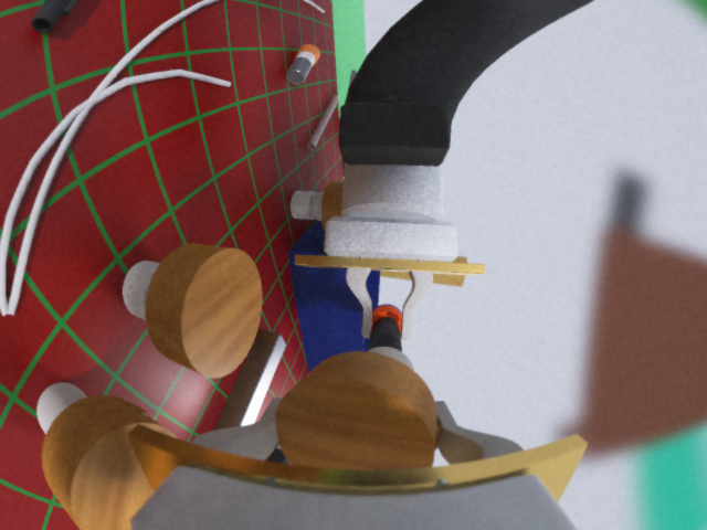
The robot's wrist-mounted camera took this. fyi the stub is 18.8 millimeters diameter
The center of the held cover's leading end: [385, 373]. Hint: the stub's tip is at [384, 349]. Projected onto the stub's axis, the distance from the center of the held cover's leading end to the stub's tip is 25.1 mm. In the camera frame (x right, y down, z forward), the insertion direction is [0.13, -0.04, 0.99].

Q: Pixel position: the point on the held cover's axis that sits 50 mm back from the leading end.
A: [353, 439]

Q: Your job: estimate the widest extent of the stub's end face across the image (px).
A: 34 px

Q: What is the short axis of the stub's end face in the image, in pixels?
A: 32 px

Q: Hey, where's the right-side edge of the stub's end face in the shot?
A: [402, 350]

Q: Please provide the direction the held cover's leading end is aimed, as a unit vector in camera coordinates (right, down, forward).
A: [0.29, -0.05, 0.96]

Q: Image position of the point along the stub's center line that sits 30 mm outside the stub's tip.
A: [383, 372]

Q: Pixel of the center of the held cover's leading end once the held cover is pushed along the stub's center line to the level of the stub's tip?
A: [385, 354]

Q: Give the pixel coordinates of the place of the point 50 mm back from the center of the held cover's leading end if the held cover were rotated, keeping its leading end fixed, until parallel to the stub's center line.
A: [381, 441]

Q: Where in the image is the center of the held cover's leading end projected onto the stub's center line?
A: [383, 368]

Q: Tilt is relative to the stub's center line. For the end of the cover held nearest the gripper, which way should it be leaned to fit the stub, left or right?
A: right

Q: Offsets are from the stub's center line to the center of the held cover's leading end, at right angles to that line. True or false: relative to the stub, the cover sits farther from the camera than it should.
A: True

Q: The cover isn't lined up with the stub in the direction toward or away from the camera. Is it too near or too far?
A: Too far
